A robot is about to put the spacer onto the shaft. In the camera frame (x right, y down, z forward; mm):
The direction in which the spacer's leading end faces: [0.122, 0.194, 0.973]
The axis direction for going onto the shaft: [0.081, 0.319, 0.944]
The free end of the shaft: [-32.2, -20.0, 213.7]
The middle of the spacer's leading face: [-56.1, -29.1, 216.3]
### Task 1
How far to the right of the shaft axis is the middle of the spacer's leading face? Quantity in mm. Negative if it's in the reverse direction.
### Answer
-24
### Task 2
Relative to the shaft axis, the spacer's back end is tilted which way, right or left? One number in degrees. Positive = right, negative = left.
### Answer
-2.4
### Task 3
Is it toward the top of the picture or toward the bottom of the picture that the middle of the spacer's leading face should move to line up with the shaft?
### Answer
Down
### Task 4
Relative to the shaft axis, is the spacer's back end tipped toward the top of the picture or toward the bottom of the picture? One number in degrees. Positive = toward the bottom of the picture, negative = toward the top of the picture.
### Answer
7.4
